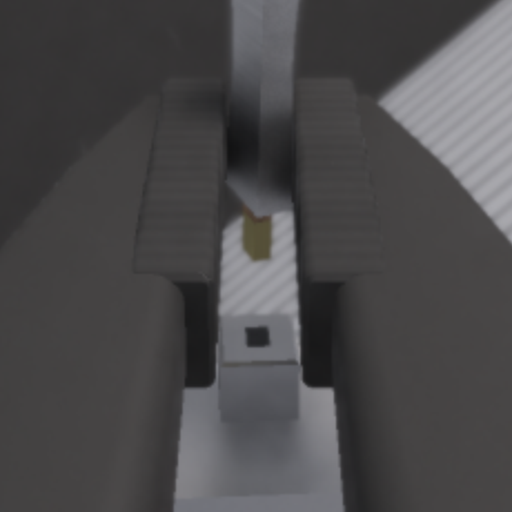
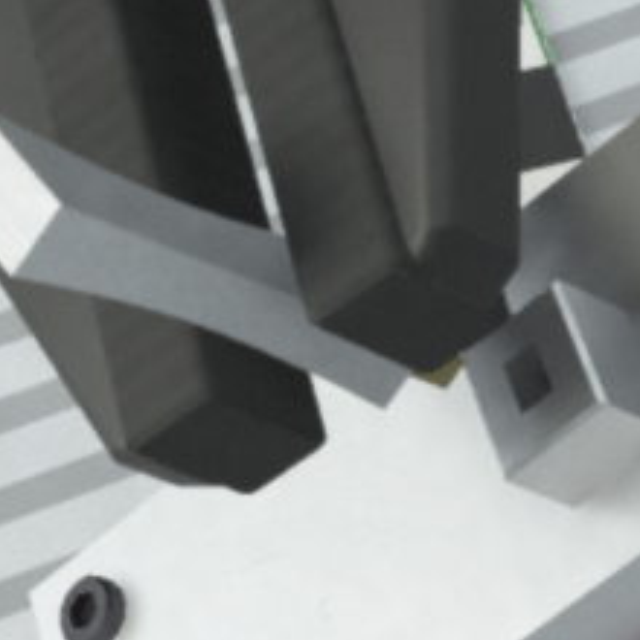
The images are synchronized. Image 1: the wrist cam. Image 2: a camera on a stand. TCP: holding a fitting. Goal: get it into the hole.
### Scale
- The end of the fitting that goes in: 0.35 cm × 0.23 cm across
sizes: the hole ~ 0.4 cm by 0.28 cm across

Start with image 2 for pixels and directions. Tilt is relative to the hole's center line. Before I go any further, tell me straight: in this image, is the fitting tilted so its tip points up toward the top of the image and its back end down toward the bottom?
Yes
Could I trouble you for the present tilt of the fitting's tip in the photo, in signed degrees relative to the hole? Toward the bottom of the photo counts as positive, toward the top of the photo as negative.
-2°
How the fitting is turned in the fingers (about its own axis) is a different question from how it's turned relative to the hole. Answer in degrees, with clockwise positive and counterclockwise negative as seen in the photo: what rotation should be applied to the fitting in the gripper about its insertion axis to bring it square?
+23°
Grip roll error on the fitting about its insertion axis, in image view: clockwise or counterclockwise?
counterclockwise
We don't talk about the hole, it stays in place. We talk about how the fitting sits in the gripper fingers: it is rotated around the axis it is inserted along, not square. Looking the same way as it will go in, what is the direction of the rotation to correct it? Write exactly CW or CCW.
CW
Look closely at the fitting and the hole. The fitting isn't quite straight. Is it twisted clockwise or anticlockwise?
anticlockwise
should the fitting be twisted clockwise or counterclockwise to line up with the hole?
clockwise
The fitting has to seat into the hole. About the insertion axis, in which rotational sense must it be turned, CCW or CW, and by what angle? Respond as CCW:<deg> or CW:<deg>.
CW:19
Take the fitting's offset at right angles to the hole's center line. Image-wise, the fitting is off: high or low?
Low
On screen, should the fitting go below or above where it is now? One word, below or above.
above
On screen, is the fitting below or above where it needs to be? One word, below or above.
below
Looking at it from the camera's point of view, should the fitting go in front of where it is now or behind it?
behind
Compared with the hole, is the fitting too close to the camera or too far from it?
Too close
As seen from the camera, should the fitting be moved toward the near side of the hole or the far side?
far
